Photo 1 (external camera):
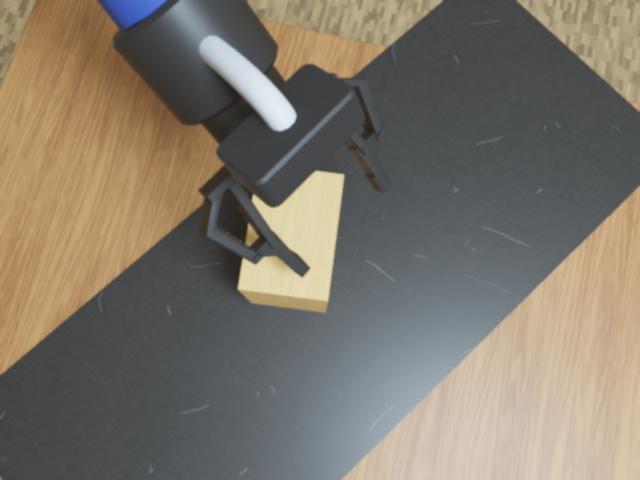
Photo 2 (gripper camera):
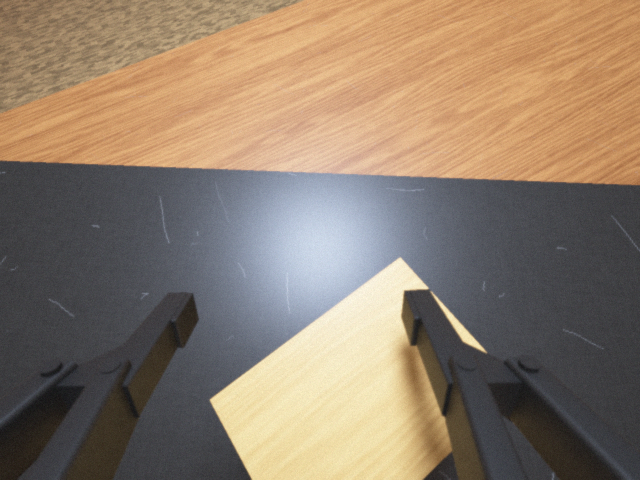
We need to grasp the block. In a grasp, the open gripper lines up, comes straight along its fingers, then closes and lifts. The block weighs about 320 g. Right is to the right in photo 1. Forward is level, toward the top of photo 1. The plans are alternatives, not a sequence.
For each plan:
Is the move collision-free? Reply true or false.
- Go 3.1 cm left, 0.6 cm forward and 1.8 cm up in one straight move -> true
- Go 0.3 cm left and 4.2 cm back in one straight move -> true
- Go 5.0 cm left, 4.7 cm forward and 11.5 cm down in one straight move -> false
